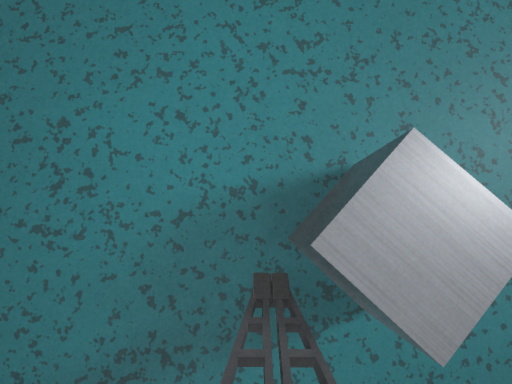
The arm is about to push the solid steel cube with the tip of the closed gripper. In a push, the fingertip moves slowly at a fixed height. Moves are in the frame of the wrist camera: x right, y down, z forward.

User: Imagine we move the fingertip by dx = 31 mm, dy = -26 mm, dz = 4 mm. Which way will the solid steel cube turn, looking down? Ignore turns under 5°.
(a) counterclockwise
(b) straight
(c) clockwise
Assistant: c
